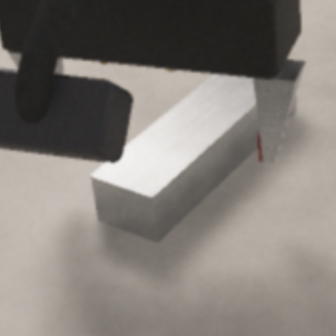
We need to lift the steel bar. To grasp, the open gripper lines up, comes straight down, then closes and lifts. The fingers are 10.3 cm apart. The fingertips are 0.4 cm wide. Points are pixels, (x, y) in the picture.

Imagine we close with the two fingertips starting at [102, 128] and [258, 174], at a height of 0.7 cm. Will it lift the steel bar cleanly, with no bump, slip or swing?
Yes
